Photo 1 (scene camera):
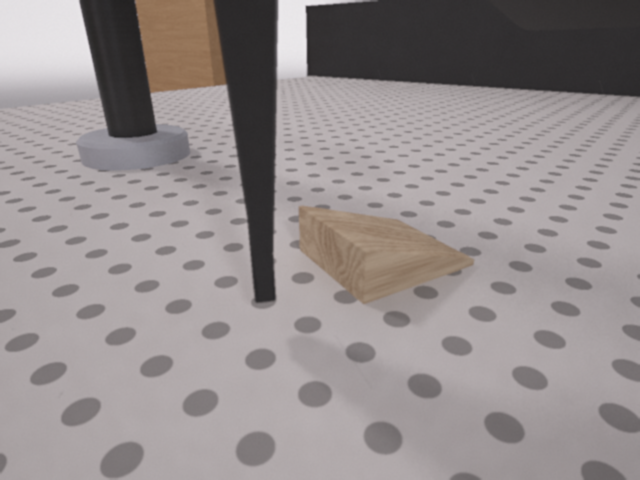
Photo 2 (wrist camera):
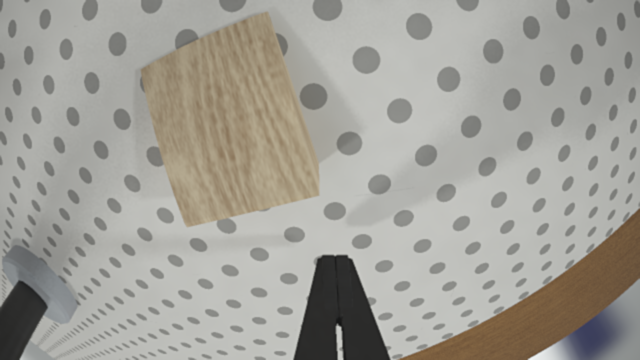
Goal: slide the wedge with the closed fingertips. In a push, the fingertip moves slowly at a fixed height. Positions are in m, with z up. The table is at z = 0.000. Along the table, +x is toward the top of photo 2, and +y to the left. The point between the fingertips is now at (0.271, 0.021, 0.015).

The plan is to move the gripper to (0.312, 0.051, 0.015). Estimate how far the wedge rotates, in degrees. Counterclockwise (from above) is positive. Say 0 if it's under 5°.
0
